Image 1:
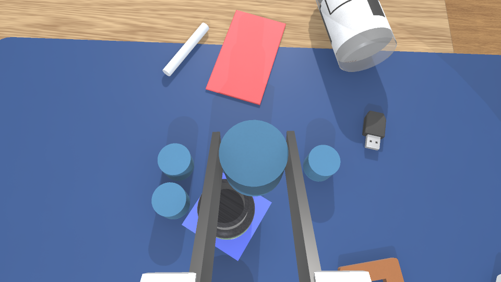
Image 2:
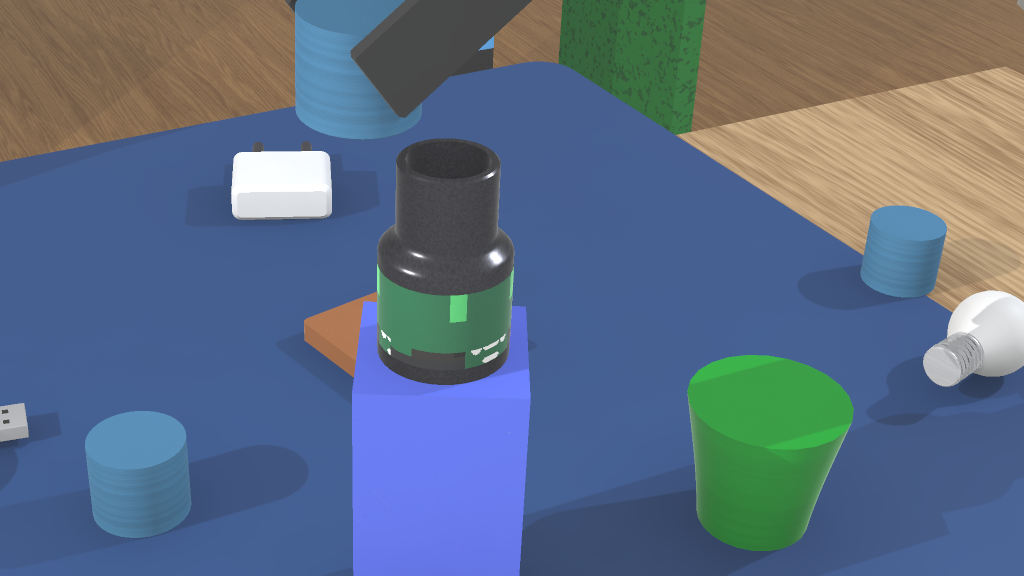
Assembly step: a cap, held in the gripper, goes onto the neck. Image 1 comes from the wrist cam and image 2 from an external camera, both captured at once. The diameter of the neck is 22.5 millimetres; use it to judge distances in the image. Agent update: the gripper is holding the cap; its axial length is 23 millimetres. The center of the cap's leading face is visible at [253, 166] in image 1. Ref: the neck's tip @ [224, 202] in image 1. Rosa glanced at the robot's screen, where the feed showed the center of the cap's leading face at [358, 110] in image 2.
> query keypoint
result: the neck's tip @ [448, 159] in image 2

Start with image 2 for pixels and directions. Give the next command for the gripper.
Swing the cap's upper end 3° away from the camera, pivoting on its leading end. Move the cap 19.3 mm right and 4.2 mm towards the camera. Then slide it straight on.
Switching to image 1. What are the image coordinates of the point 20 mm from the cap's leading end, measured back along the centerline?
[253, 154]
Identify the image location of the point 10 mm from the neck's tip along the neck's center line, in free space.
[224, 199]
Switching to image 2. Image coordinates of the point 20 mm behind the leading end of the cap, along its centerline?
[360, 23]
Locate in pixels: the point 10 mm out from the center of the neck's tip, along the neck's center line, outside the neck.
[449, 116]
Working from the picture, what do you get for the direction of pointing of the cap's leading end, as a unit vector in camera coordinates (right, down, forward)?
[-0.07, 0.83, 0.55]
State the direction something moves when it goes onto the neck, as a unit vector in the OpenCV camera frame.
[-0.05, 0.86, 0.51]
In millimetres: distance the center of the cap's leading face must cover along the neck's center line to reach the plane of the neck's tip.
9.1 mm
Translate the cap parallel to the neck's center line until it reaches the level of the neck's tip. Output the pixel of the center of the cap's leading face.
[359, 149]
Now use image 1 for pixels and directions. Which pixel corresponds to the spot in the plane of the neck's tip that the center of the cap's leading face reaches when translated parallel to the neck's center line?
[252, 171]
